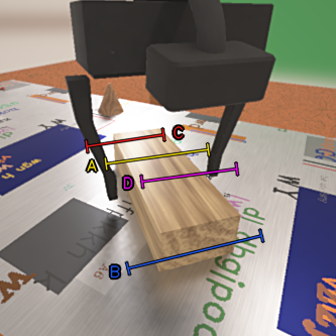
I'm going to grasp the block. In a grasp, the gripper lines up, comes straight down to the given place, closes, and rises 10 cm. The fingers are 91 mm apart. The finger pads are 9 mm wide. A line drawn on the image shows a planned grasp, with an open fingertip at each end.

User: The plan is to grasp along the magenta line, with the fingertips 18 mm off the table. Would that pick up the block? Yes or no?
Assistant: No
